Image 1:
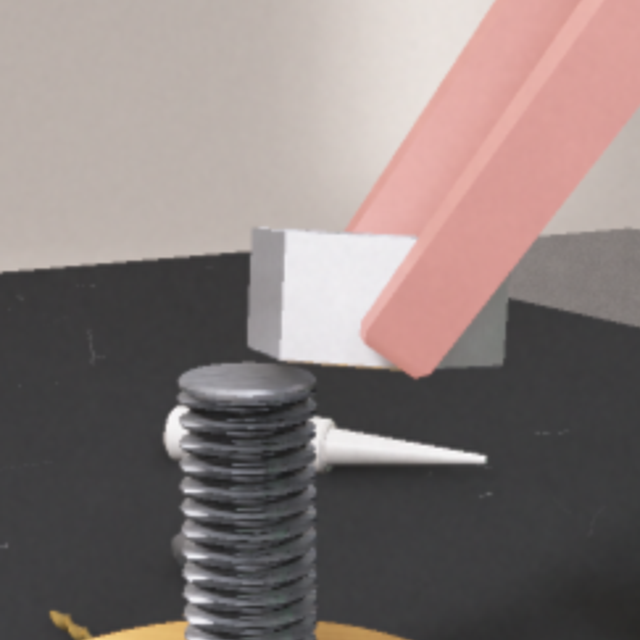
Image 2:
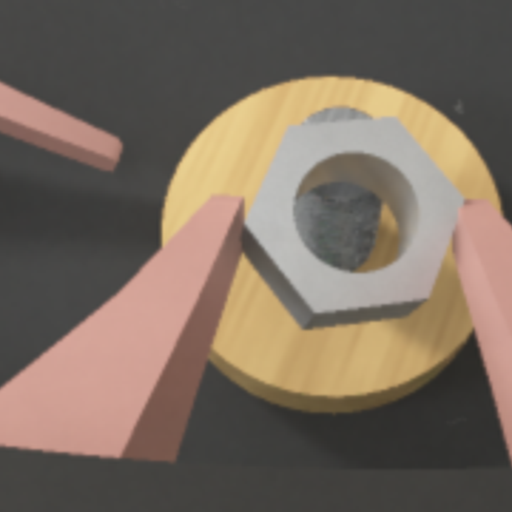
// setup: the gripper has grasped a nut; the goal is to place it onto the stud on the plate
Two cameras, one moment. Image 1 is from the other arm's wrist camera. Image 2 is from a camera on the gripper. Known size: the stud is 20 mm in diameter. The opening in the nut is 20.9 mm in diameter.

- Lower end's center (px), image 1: [373, 357]
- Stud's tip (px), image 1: [247, 376]
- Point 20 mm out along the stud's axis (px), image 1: [245, 232]
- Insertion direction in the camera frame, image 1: [-0.01, 0.96, 0.28]
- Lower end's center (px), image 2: [341, 237]
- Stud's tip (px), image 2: [341, 151]
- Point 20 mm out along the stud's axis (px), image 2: [346, 105]
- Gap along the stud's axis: 2.3 mm
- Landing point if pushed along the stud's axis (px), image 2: [340, 241]
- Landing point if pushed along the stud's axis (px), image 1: [372, 373]
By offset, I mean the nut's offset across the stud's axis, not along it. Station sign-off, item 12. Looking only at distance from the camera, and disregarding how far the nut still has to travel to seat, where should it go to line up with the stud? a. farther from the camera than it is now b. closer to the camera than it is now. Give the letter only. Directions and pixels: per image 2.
a
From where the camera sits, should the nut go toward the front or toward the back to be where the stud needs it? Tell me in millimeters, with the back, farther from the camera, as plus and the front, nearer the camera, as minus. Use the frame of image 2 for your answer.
+17.7 mm
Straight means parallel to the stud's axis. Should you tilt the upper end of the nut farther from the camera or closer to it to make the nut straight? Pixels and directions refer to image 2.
farther
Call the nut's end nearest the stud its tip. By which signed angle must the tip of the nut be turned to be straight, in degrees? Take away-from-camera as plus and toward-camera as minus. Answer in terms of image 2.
-3°
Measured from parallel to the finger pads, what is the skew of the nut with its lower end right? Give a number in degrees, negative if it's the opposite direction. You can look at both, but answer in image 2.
-9
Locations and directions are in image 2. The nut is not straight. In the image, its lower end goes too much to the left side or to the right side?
left
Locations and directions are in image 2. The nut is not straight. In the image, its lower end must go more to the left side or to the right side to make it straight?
right
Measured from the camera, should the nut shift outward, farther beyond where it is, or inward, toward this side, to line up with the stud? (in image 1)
Inward
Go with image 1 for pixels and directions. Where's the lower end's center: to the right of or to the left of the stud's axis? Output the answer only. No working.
Right
